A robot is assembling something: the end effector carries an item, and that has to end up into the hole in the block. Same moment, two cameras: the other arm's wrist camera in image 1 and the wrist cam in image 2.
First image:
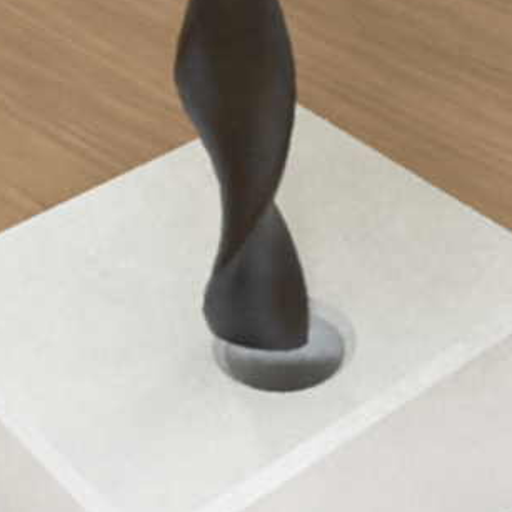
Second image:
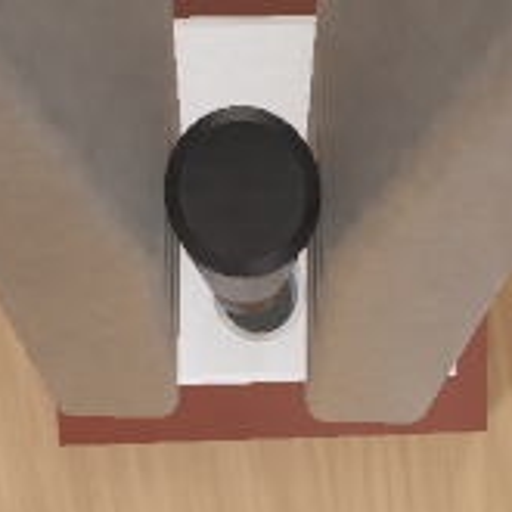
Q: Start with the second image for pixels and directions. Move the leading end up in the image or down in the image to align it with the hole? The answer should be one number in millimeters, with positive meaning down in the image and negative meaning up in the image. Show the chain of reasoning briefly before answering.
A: Leading end at (245, 280), hole at (259, 291)
Gap along the axis ≈ 1.2 mm
Pushed straight in, it lands at (245, 281)
Its miss has a component of 10.3 px up in the image
Scale that way ≈ 8.01 px/mm
Offset = 10.3 / 8.01 = 1.3 mm
Answer: +1.3

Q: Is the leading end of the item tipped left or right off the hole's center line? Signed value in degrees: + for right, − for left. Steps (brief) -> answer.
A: Leading end at (245, 280)
50 mm back along its center line: (244, 253)
If it were straight, that would be at (246, 253)
The difference has a component of 1.8 px left
At about 10.53 px/mm, that's 1.8 / 10.53 = 0.2 mm
Its rear end leans asin(0.2 / 50) = 0° that way
Answer: 0
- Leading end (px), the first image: (258, 333)
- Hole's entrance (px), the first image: (284, 341)
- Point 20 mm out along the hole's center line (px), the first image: (271, 152)
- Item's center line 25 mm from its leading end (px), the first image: (235, 87)
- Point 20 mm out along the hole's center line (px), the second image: (261, 284)
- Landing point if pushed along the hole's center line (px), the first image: (258, 343)
